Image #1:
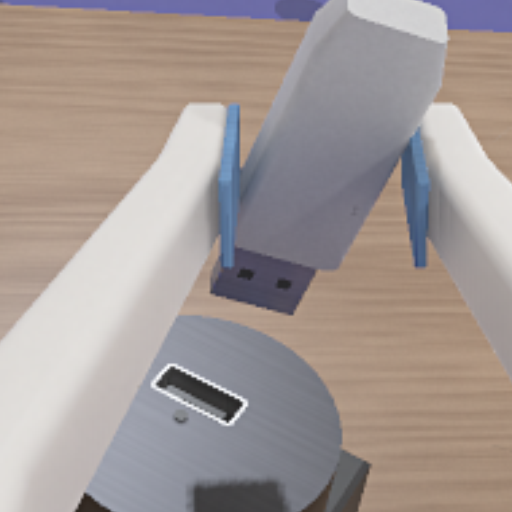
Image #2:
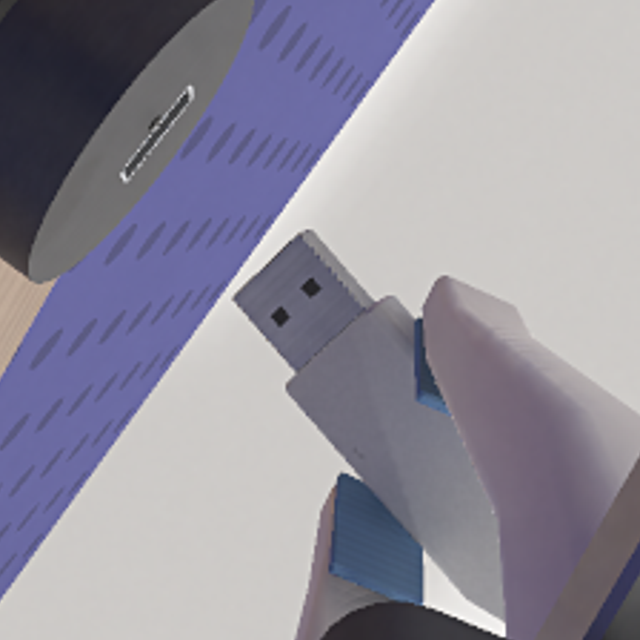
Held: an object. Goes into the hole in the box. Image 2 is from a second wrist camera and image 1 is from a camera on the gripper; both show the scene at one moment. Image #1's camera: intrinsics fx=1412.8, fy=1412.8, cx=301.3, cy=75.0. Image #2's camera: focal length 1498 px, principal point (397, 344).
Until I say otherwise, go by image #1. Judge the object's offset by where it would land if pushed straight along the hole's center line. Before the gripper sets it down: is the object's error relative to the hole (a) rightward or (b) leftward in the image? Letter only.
a
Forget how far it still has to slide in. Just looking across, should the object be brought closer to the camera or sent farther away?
closer
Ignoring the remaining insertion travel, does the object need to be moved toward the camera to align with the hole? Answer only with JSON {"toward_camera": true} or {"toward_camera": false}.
{"toward_camera": true}
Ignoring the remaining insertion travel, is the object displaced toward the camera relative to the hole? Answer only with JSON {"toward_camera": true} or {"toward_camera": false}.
{"toward_camera": false}
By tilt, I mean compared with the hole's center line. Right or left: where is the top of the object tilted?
right
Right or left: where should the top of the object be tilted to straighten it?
left
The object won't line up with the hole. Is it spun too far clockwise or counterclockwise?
It's spun 27° too far counterclockwise.
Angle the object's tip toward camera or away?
toward
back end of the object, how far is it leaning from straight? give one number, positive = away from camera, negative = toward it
-5°
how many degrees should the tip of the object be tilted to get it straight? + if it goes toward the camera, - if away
+5°
